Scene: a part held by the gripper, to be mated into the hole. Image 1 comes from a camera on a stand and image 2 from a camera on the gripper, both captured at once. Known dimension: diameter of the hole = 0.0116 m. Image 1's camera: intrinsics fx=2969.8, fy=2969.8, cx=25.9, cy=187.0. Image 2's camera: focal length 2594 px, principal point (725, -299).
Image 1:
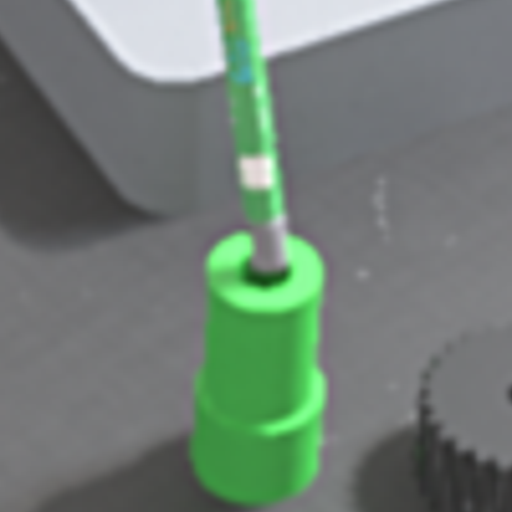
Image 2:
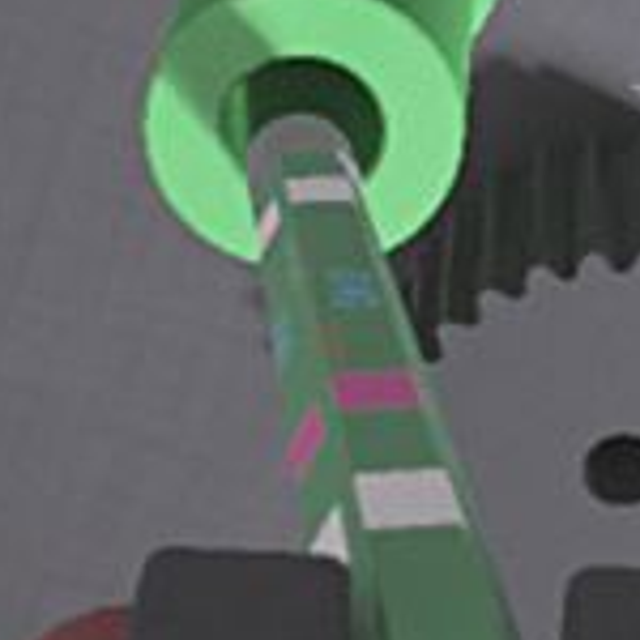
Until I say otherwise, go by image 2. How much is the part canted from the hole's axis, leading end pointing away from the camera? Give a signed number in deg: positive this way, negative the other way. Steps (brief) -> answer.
If it were straight, the part would be seen about 28° from end-on
It's seen about 12° from end-on
Its tail end leans 28 - 12 = 16° toward the camera, so its leading end points away from the camera
Answer: 16
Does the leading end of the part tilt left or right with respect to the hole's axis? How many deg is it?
6° left
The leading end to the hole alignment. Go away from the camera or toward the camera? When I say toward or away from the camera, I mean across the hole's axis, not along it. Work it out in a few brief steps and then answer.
Image 2: leading end at (298, 163), hole at (302, 130)
Image 1: leading end at (271, 265), hole at (264, 269)
Let g be the gap along the axis, d the offset away from image 2's camera, and s the offset to the right in image 2
s ≈ 0.2 mm
In image 2 it looks 2.4 mm out along the axis: 0.45 g + 0.89 d = 2.4
In image 1 it looks 0.9 mm out along the axis: 0.73 g - 0.42 d + 0.54 s = 0.9
Solving: g = 2.0 mm, d = 1.7 mm
Answer: Toward
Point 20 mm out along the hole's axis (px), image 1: (267, 197)
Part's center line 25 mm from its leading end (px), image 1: (256, 156)
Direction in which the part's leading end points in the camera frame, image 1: [0.16, 0.89, 0.44]
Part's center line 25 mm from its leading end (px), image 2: (320, 248)
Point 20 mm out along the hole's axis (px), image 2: (271, 268)
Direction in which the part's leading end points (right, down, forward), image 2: [-0.22, -0.04, 0.98]
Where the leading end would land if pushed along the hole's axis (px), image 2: (301, 150)
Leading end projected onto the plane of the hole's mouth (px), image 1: (270, 273)
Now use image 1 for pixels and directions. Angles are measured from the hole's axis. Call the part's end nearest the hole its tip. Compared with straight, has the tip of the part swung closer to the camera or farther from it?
closer
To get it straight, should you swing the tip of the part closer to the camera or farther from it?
farther
